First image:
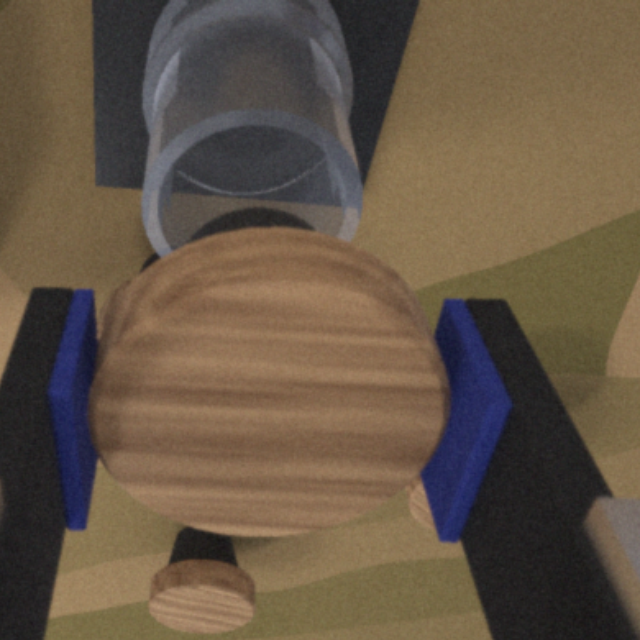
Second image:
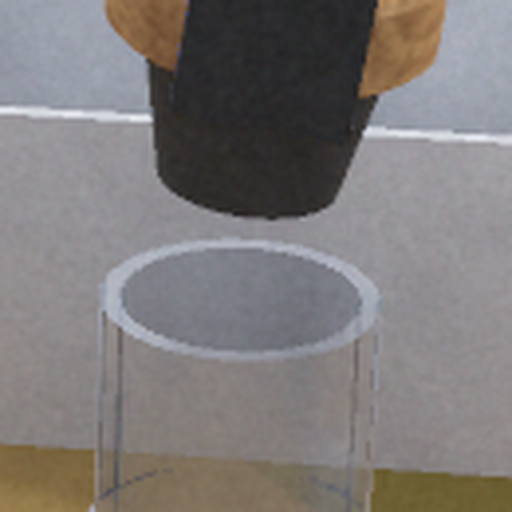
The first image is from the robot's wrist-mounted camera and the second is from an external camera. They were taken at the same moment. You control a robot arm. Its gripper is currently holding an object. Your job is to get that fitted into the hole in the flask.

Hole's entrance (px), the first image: (251, 212)
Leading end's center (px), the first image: (254, 277)
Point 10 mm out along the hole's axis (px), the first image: (252, 249)
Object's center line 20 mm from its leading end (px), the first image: (260, 364)
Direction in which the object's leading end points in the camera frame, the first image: [0.03, -0.67, 0.74]
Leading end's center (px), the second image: (247, 178)
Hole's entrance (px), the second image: (240, 298)
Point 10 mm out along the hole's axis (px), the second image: (243, 228)
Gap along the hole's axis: 1.7 cm
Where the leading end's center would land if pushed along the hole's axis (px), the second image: (242, 298)
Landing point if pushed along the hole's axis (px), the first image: (251, 211)
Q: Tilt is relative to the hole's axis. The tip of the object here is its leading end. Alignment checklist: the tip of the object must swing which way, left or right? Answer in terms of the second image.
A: right
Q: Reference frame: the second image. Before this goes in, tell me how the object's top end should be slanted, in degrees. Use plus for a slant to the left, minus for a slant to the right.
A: +6°
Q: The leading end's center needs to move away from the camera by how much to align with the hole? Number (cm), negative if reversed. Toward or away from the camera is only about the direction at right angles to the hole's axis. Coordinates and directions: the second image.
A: 0.0
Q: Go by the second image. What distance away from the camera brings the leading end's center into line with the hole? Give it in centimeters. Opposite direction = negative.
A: 0.0
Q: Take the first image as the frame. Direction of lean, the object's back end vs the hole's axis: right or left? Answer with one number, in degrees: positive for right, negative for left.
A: 1
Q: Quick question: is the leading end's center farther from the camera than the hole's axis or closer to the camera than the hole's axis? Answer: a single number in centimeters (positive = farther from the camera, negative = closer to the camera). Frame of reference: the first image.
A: 0.0
